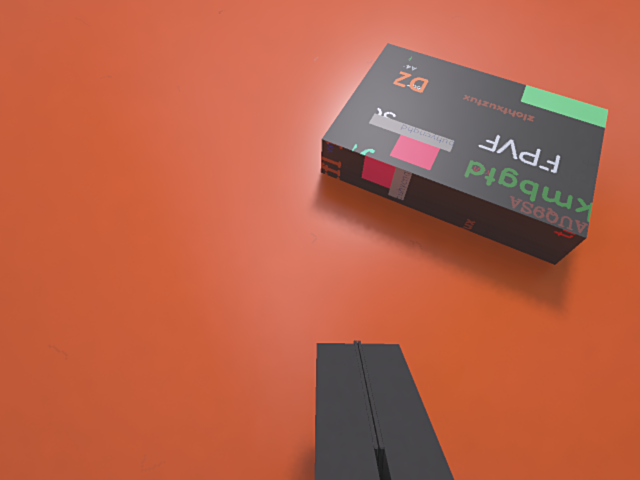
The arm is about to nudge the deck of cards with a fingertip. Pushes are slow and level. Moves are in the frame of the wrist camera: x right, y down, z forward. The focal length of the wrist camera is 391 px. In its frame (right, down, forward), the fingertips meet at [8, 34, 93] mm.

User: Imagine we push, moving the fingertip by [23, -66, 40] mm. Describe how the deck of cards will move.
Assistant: It slides, and turns clockwise by about 15° (seen from above).

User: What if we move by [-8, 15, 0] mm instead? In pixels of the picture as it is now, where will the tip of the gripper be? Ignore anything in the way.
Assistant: [321, 448]
